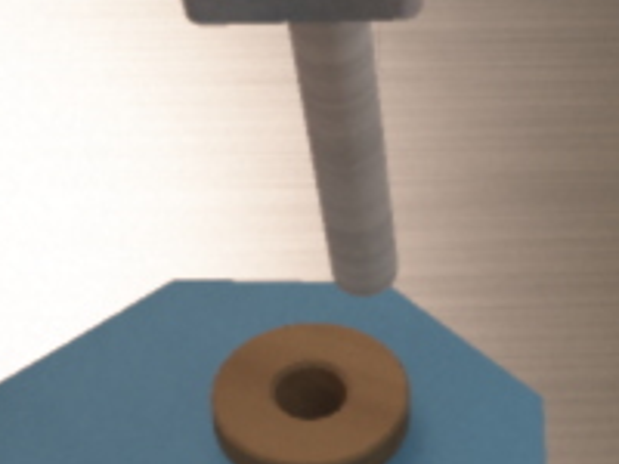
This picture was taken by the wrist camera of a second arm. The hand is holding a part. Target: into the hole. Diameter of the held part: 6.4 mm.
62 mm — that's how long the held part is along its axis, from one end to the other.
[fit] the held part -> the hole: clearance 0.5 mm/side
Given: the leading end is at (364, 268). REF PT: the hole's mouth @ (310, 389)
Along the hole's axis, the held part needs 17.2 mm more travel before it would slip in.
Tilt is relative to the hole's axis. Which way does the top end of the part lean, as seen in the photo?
Left

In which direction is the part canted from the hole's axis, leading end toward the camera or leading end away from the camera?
away

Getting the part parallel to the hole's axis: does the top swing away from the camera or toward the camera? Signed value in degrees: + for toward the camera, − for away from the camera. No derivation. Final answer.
-14

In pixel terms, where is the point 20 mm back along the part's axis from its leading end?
(346, 140)

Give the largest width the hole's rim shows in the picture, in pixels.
72 px

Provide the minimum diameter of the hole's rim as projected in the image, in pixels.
53 px

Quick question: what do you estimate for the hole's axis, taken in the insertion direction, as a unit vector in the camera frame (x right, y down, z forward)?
[-0.02, 0.72, 0.70]

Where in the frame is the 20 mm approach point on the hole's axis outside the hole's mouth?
(303, 244)

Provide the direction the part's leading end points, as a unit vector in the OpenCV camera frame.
[0.04, 0.53, 0.85]

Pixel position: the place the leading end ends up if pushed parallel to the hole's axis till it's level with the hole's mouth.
(366, 391)
